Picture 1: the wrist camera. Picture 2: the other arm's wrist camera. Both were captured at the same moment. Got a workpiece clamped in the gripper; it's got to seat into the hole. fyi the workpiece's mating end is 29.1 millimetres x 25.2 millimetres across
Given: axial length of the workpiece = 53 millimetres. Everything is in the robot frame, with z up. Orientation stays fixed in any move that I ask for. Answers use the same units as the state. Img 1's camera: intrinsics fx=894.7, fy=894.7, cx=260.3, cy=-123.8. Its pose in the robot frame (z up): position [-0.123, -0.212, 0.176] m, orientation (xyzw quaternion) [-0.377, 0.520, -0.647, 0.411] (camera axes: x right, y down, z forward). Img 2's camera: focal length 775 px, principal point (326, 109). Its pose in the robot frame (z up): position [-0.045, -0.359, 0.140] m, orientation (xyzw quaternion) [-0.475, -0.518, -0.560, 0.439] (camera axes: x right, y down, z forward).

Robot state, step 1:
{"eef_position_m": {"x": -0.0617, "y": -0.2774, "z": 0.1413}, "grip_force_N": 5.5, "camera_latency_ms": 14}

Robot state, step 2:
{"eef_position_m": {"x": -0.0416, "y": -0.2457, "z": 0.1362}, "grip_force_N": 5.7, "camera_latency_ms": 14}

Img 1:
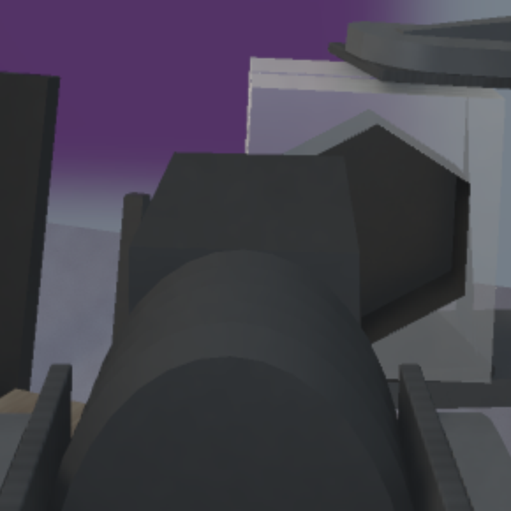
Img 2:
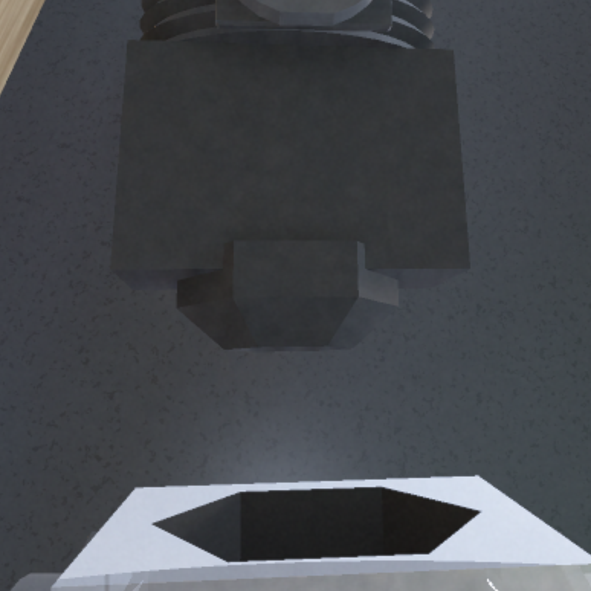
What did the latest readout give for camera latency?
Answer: 14 ms
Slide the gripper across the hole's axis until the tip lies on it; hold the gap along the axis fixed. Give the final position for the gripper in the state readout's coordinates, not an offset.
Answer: {"x": -0.0480, "y": -0.2615, "z": 0.1389}
